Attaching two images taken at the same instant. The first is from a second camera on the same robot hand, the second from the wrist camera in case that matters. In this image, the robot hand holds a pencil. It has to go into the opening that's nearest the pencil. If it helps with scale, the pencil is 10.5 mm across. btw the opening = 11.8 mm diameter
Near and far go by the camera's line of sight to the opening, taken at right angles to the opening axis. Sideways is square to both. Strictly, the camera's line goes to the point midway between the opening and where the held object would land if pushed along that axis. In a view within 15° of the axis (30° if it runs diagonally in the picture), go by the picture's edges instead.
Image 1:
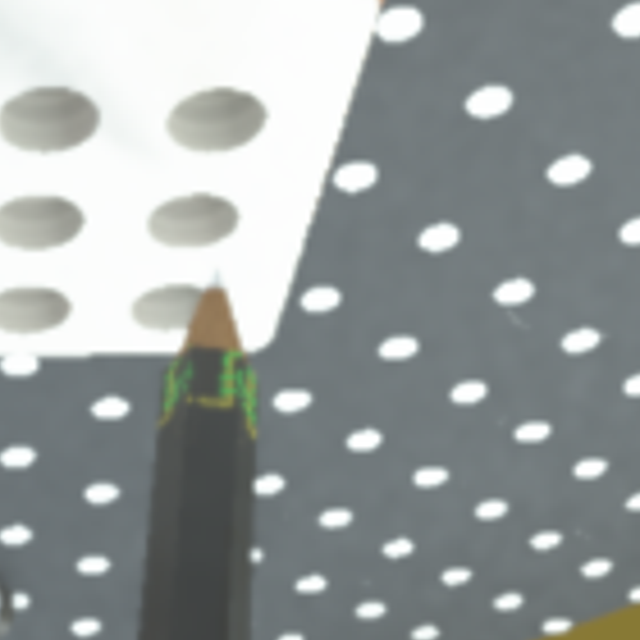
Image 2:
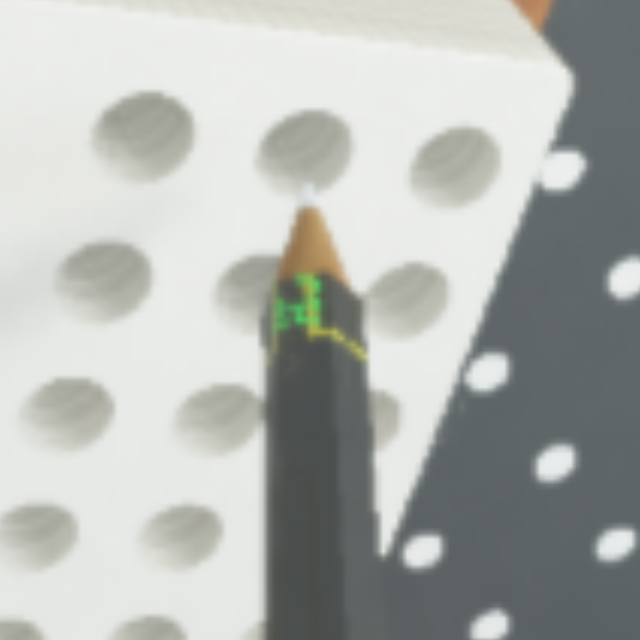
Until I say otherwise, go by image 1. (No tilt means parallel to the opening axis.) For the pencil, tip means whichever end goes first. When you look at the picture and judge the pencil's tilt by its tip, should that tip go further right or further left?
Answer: The tip should go further left.
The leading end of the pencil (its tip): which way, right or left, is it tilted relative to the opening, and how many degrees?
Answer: Right, 8.0°
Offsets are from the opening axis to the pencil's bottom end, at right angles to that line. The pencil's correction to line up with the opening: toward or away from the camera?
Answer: Away
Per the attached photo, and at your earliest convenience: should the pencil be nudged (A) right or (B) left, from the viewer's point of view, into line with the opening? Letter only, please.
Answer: B
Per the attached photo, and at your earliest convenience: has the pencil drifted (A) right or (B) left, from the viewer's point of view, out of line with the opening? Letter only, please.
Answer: A
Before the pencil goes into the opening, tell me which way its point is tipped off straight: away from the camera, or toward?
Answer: Away
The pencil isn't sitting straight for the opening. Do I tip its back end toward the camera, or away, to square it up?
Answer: Away
